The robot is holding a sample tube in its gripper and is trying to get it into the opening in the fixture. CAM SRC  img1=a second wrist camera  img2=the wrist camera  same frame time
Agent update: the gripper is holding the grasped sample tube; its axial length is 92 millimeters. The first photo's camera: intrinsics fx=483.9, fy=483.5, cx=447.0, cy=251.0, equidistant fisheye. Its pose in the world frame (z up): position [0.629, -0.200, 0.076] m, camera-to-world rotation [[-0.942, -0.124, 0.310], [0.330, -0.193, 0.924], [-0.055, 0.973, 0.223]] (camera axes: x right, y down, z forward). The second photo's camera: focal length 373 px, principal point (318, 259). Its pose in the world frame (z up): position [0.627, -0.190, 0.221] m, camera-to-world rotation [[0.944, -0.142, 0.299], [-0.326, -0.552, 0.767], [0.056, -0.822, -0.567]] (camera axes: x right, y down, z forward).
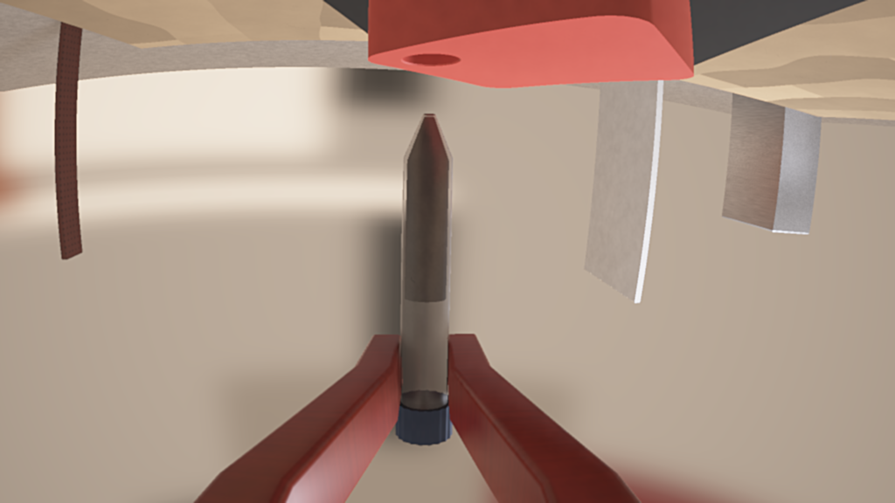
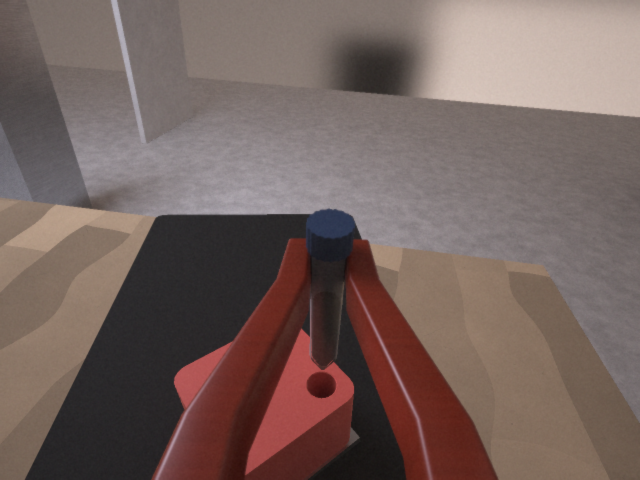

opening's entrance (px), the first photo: (430, 60)
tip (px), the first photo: (429, 114)
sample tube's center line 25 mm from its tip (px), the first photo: (427, 204)
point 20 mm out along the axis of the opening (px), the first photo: (431, 130)
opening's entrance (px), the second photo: (321, 384)
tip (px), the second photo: (322, 367)
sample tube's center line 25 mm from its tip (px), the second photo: (324, 338)
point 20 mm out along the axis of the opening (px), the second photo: (321, 360)
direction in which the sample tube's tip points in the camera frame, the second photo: [-0.02, 0.74, 0.68]
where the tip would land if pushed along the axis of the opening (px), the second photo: (322, 385)
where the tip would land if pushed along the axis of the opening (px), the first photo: (429, 60)
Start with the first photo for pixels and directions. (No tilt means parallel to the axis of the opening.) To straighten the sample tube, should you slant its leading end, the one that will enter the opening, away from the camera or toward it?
toward
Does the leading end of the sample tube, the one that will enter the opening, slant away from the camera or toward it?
away
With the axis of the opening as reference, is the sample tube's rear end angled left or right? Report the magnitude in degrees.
left, 2°
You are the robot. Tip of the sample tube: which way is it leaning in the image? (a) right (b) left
a
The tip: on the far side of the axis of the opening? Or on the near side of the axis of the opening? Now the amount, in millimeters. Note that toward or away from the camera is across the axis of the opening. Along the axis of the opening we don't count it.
near side, 0.3 mm
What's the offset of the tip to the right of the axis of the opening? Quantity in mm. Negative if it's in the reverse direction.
-0.5
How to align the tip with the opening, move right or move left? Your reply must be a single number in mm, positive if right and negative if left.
0.5
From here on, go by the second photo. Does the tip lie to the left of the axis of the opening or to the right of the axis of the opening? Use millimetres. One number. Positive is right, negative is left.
0.5
